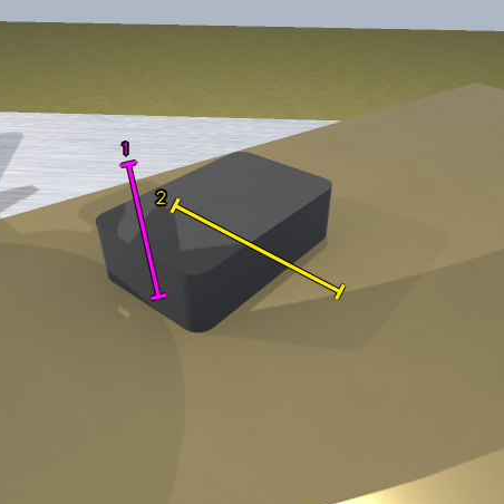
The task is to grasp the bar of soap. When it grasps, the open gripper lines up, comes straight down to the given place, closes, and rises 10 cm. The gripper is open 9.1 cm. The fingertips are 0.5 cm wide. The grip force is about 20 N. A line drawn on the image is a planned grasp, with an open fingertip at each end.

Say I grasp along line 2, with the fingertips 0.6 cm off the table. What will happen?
It's held firmly, and lifts cleanly.
